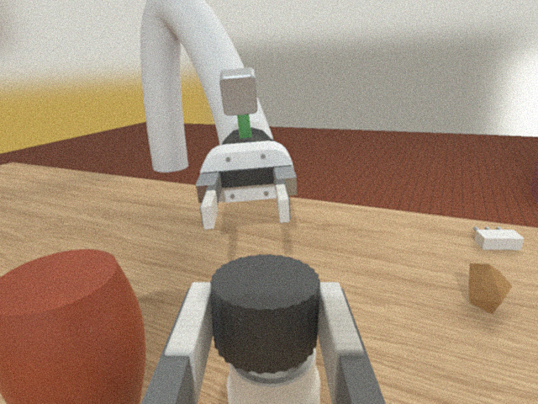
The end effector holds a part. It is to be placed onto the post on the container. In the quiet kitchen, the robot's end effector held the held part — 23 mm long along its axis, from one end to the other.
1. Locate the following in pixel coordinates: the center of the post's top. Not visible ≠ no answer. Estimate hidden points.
(271, 349)
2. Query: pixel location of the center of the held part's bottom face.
(265, 335)
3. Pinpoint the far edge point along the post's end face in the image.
(269, 321)
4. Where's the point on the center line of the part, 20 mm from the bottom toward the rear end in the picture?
(265, 285)
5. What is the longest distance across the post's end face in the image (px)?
84 px
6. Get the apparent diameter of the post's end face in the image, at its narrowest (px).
63 px
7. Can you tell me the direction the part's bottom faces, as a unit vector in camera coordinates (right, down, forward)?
[0.00, 0.95, 0.30]
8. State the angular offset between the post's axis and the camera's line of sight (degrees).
47°
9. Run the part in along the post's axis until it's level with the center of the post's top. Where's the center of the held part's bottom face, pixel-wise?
(266, 353)
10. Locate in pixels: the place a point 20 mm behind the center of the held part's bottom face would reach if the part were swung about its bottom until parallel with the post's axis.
(262, 287)
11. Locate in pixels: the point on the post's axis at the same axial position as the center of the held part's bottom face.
(270, 330)
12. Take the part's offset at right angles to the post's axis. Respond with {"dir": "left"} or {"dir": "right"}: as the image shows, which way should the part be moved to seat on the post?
{"dir": "right"}
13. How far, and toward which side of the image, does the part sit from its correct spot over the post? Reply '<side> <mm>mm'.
left 2.0mm
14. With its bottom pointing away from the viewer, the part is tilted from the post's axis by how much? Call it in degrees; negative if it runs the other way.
-4
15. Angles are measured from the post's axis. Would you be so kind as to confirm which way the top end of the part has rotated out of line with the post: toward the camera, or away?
Away
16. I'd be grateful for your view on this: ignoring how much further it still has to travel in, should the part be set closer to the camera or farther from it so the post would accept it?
farther
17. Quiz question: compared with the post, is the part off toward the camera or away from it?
Toward it
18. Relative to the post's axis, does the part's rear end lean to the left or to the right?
Right
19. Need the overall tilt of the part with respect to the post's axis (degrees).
4°
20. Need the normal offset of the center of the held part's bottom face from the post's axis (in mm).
2.9 mm
